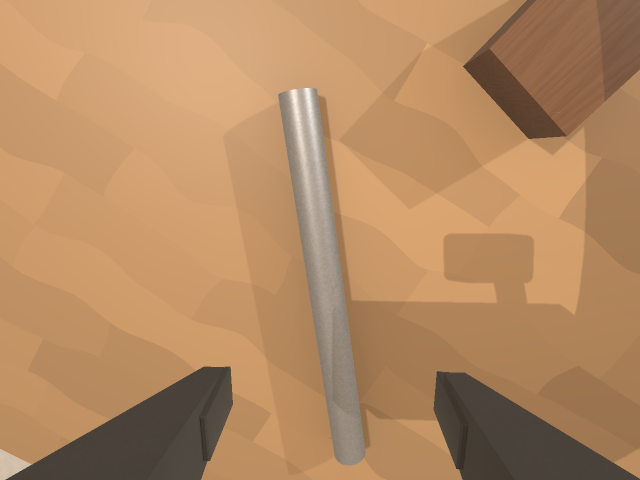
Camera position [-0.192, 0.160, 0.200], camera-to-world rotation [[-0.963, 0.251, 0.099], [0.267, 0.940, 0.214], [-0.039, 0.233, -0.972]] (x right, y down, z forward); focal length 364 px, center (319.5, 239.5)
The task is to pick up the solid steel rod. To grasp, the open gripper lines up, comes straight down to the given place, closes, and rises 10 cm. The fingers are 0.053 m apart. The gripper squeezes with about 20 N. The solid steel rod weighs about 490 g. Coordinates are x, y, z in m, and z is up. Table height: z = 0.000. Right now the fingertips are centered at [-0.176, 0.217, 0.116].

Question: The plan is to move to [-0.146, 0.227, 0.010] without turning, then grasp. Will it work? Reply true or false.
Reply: false
